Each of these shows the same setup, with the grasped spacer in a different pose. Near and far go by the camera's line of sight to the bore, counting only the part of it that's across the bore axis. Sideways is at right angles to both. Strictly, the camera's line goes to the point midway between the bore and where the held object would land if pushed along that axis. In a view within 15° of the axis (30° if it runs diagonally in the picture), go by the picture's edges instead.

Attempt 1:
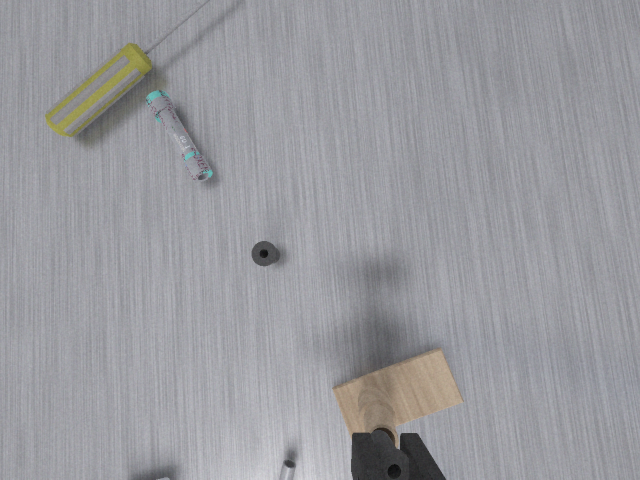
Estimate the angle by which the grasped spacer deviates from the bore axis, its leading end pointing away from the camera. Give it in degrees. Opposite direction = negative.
-3
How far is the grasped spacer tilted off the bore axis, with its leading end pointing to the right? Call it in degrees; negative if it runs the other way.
-11
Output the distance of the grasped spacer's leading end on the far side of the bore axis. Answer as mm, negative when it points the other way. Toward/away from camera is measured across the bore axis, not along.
-1

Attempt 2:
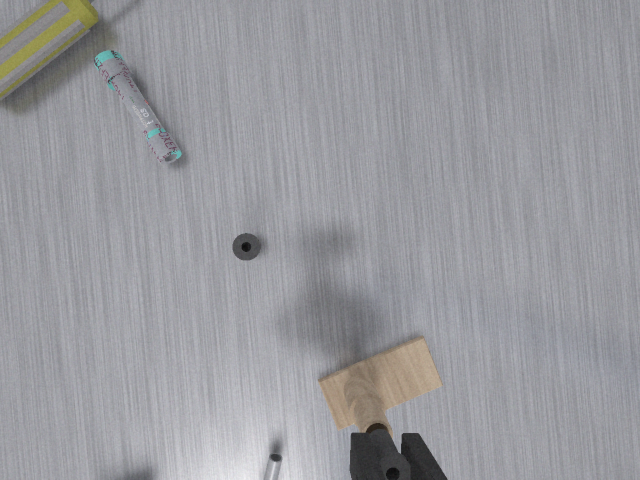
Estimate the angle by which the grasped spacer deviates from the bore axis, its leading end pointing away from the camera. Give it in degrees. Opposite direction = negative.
0
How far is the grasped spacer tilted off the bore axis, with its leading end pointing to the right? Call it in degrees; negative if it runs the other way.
0
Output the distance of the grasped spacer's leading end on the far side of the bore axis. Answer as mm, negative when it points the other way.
0

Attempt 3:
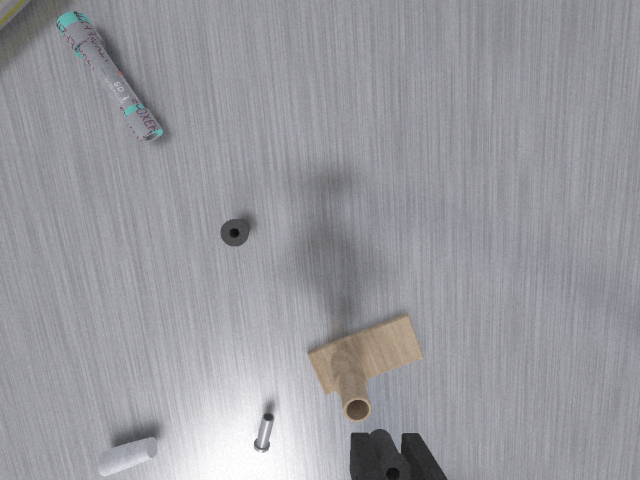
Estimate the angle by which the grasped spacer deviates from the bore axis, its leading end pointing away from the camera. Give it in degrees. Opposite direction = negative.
+10
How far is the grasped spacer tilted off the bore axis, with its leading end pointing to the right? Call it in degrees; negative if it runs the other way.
-3
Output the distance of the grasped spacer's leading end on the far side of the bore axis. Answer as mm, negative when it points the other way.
+2
